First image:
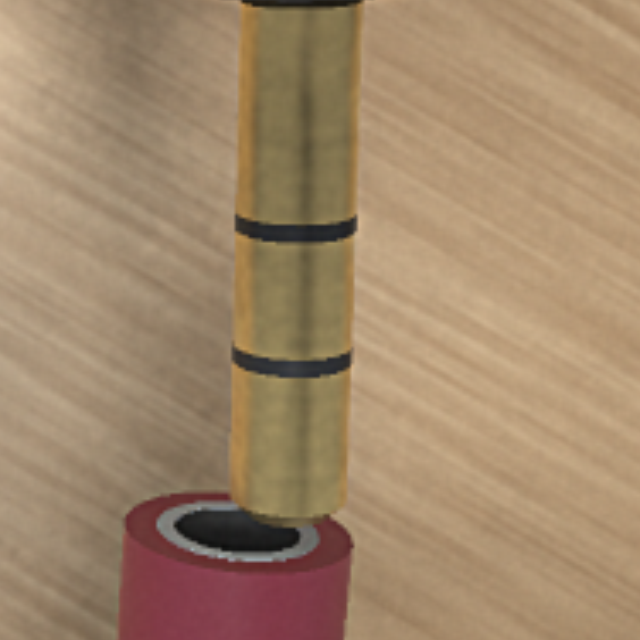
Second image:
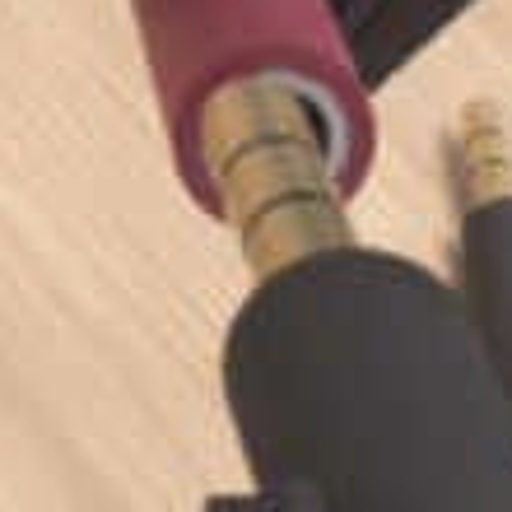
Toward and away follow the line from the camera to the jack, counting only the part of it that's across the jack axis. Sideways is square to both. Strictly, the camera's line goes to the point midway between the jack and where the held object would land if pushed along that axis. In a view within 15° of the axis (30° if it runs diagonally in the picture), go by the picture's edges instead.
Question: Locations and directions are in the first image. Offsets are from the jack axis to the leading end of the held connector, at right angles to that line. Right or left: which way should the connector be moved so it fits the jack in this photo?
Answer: left
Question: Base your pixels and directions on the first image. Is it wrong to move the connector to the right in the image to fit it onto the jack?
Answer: Yes
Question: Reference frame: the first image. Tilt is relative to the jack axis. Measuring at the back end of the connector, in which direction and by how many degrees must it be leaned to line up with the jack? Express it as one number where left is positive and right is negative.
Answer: -3°
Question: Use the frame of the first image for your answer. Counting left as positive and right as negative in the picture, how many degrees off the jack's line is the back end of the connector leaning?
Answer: 3°
